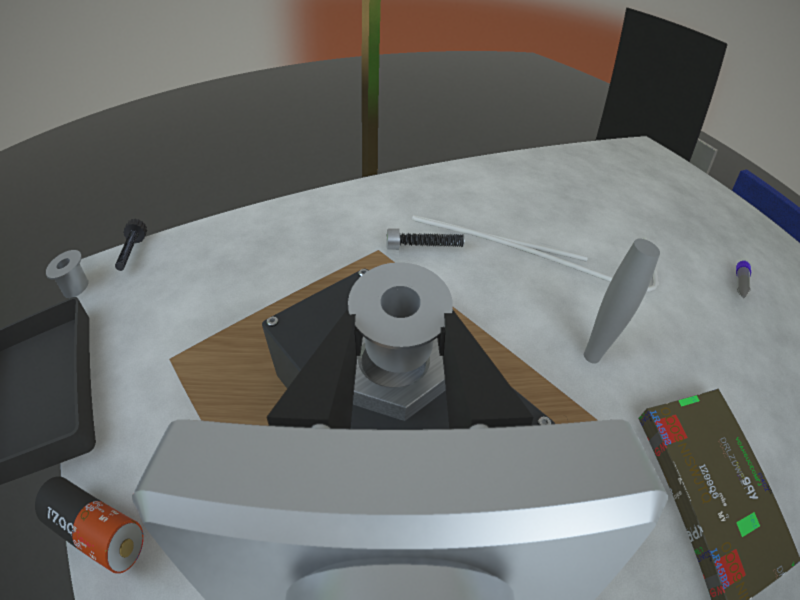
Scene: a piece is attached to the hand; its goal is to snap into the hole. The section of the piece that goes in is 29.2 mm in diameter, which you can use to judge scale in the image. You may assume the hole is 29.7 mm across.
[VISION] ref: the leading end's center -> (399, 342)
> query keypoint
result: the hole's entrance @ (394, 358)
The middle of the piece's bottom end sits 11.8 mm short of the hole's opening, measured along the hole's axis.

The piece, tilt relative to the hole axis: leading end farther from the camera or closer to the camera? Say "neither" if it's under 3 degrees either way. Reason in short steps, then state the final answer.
If it were straight, the piece would be seen about 40° from end-on
It's seen about 31° from end-on
Its top leans 40 - 31 = 9° closer to the camera, so its leading end points farther from the camera
Answer: Farther
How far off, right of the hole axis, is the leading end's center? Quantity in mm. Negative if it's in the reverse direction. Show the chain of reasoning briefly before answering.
Leading end at (399, 342), hole at (394, 358)
Gap along the axis ≈ 11.8 mm
Pushed straight in, it lands at (398, 359)
Its miss has a component of 4.2 px right
Scale that way ≈ 2.2 px/mm
Offset = 4.2 / 2.2 = 1.9 mm
Answer: 1.9
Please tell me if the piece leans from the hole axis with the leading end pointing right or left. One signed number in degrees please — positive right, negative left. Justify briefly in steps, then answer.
Leading end at (399, 342)
20 mm back along its center line: (400, 316)
If it were straight, that would be at (400, 310)
The difference has a component of 0.6 px left
At about 2.52 px/mm, that's 0.6 / 2.52 = 0.2 mm
Its top leans asin(0.2 / 20) = 1° that way, so its leading end points right
Answer: 1
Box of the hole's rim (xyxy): [361, 333, 426, 384]
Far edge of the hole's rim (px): (395, 333)
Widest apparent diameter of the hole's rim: 65 px
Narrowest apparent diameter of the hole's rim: 51 px
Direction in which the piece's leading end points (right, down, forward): [-0.02, 0.60, 0.80]
